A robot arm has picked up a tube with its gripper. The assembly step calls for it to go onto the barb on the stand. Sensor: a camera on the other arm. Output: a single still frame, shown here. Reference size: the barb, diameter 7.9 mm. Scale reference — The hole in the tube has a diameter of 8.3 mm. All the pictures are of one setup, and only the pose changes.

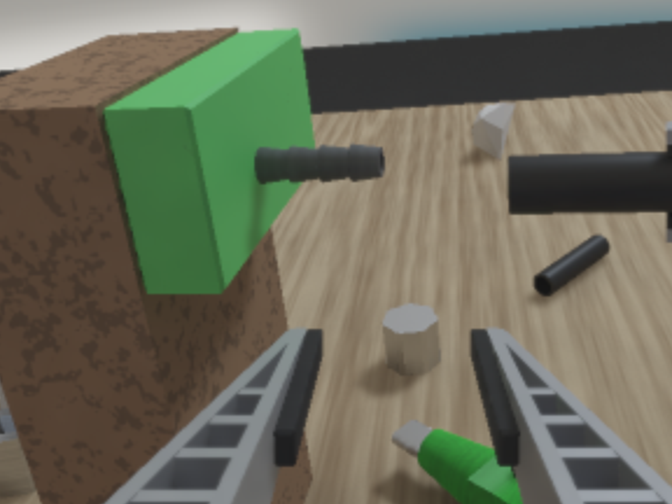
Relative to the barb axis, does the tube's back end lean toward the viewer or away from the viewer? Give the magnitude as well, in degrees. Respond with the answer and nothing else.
0°
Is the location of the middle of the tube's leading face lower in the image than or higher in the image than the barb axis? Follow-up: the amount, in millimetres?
5.1 mm lower
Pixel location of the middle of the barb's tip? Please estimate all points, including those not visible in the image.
(381, 162)
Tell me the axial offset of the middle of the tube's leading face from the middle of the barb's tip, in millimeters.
25.9

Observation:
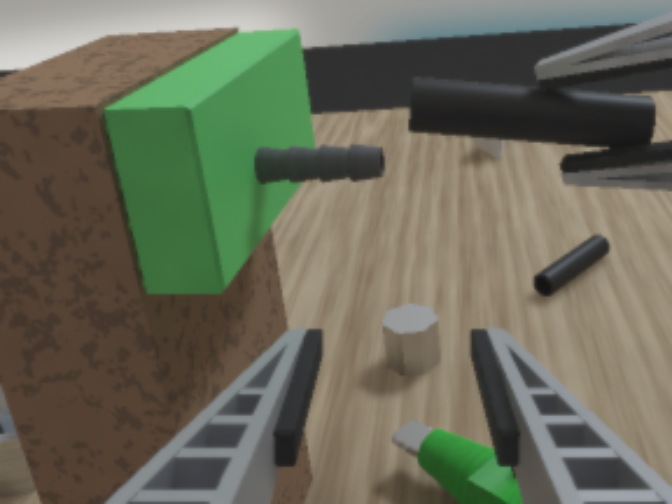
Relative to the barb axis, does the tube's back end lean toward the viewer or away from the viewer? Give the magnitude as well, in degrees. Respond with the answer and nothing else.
9° away
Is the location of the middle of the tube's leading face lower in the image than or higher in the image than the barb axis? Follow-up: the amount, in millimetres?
11.5 mm higher
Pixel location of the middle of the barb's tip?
(381, 162)
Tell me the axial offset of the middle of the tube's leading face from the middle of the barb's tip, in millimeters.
6.2

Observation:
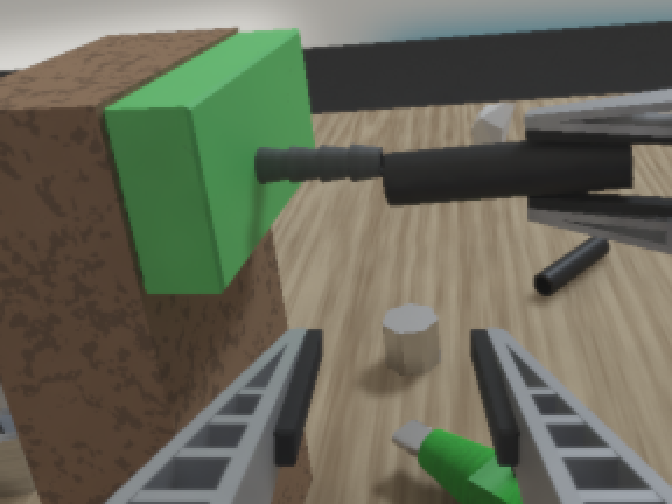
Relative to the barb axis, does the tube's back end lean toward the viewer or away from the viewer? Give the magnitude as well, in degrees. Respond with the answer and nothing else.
1° toward
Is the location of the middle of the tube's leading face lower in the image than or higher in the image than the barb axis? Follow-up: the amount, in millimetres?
3.6 mm lower
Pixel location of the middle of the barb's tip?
(381, 162)
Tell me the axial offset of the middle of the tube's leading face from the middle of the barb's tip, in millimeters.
1.1

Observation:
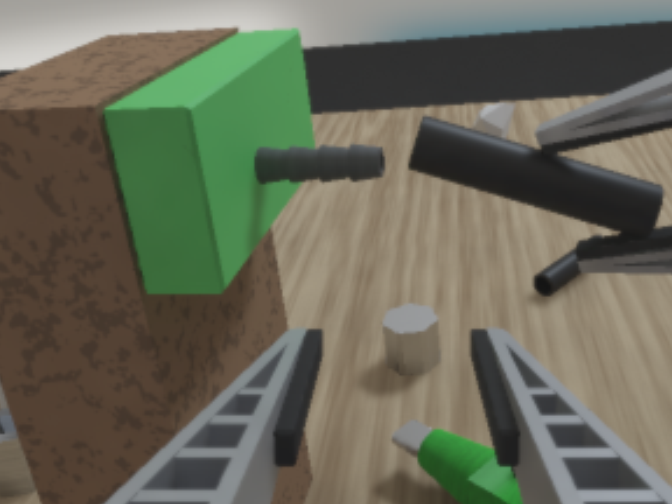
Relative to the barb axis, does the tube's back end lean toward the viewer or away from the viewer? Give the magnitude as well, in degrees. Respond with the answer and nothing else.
7° away
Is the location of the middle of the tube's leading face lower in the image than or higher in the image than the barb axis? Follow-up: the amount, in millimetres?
3.9 mm higher
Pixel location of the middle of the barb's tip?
(381, 162)
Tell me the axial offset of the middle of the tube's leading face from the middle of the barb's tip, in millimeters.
7.8

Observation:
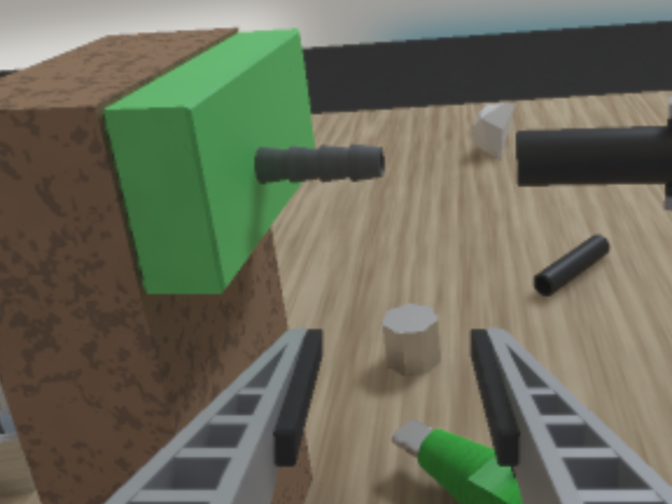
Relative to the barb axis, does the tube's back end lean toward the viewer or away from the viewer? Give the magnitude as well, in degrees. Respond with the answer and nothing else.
0°
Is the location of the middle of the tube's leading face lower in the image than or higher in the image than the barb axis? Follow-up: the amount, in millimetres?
0.0 mm
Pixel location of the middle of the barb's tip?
(381, 162)
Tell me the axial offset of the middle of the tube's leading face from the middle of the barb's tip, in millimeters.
27.3

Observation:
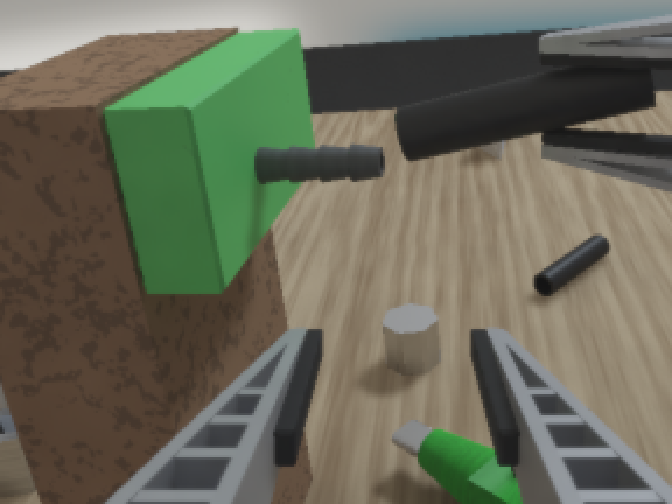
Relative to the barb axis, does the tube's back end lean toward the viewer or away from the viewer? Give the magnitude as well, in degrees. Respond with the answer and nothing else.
4° toward
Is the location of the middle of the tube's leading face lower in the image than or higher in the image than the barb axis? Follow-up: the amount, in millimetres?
5.3 mm higher
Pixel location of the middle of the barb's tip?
(381, 162)
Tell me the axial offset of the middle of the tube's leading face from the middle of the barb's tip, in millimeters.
5.0

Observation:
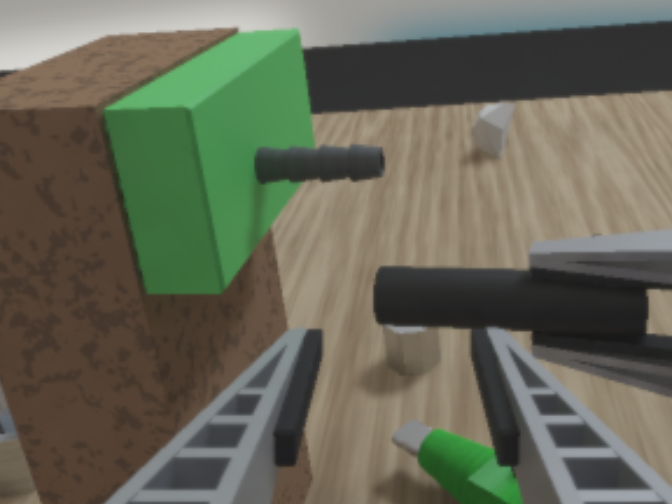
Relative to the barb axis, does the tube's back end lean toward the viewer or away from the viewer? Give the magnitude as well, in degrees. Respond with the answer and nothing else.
1° toward
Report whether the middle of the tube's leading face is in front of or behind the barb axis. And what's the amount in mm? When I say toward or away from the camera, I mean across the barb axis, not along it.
10.7 mm in front
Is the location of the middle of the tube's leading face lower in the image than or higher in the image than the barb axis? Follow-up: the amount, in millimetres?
26.1 mm lower
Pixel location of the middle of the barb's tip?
(381, 162)
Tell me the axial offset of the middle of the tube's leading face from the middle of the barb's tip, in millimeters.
1.5

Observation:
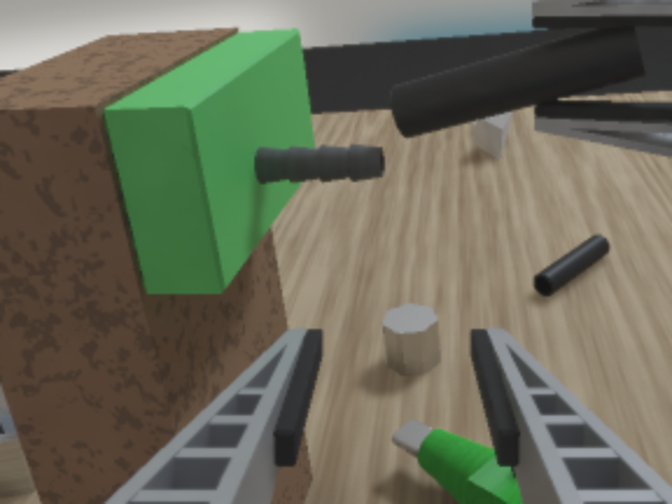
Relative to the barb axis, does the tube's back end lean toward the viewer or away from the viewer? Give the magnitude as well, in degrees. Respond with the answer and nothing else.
8° toward
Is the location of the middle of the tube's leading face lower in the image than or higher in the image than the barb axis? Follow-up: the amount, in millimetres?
10.0 mm higher
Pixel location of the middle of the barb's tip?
(381, 162)
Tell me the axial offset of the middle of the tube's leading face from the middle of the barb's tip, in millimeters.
3.8
